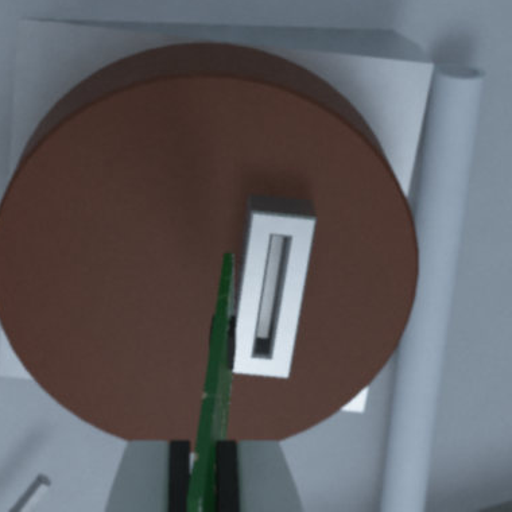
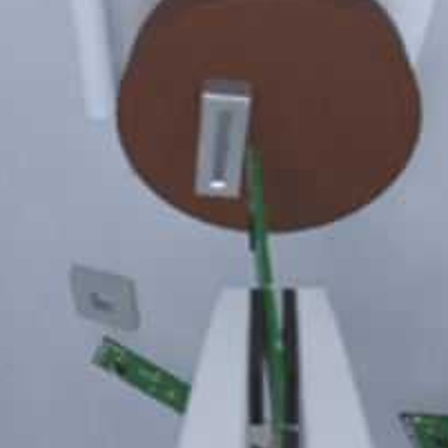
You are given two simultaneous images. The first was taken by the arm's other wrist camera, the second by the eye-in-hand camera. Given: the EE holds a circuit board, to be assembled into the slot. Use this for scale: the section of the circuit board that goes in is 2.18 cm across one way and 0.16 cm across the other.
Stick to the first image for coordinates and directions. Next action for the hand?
Swing the circuit board's back end 5° right, pivoting on its tip. Turn it 7° clockwise, as seen from its back end. Move the circuit board 7.2 mm right and 2.9 mm to the far side. Then guide it straight in.
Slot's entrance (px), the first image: [271, 298]
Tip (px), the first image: [228, 313]
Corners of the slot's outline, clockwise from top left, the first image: [272, 236], [289, 238], [269, 357], [254, 355]
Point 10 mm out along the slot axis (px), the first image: [275, 330]
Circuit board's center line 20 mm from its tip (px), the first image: [219, 387]
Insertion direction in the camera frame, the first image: [0.01, -0.33, 0.94]
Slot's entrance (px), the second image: [221, 149]
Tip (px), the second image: [252, 180]
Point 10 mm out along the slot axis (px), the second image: [218, 178]
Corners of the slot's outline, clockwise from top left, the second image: [219, 111], [231, 112], [223, 185], [212, 184]
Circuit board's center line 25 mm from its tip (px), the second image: [262, 268]
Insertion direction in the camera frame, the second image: [0.00, -0.55, 0.84]
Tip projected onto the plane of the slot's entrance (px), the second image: [252, 156]
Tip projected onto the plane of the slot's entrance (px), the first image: [226, 287]
